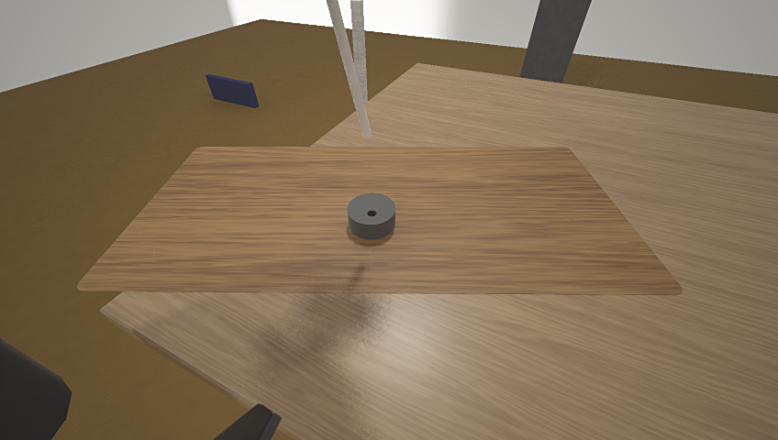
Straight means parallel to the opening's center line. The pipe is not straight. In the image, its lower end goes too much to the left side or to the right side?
right
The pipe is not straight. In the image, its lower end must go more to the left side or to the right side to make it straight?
left
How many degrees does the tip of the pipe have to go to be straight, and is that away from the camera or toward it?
5°, toward the camera
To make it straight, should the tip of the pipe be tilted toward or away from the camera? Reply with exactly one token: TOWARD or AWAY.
TOWARD
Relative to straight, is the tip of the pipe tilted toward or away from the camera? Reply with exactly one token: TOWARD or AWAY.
AWAY
